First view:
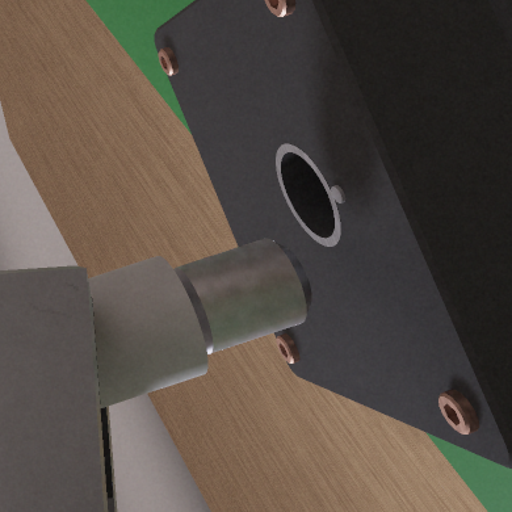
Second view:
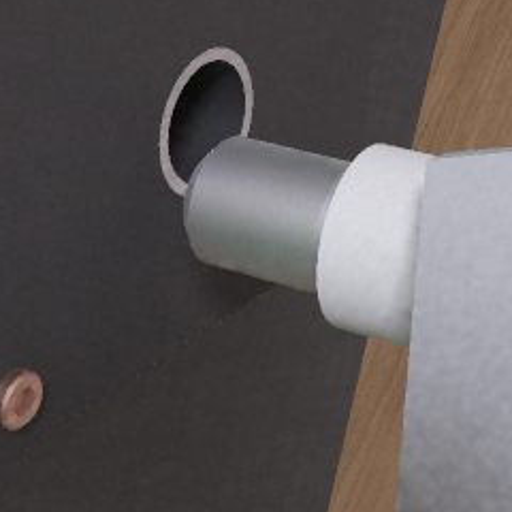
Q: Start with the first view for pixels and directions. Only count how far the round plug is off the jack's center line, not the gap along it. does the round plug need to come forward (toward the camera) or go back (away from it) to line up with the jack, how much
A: back, 1 mm
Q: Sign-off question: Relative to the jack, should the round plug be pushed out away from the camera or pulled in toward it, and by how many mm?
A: Out away from the camera, 1 mm
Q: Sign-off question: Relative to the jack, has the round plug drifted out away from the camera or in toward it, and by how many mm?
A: In toward the camera, 1 mm
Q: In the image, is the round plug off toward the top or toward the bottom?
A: Bottom
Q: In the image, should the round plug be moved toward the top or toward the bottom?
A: Top
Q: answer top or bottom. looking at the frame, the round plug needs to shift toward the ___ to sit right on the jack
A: top
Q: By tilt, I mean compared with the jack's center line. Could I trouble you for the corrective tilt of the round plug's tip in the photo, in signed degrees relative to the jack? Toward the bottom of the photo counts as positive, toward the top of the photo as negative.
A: -3°
